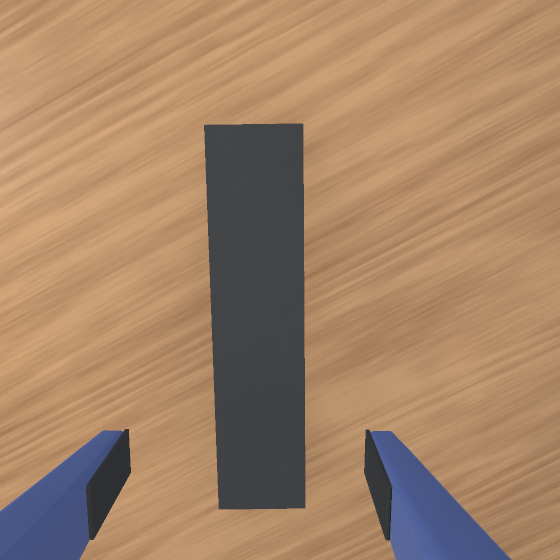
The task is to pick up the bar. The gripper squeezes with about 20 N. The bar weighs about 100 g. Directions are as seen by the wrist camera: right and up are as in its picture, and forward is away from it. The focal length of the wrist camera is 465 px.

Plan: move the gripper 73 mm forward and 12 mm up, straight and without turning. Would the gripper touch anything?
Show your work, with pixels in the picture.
Path of the gripper's tip: (247, 450) to (257, 370)
Height above the table: 59 mm to -15 mm
After 59 mm, a finger hits the table at (343, 366).
Answer: Yes

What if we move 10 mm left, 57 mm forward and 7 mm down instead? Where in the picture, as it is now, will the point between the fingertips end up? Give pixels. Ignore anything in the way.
(233, 419)

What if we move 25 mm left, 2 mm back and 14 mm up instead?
(168, 409)

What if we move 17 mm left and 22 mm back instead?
(180, 480)

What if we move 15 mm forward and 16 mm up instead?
(250, 389)

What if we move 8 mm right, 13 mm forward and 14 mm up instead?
(272, 396)

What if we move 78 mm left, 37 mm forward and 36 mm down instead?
(60, 505)
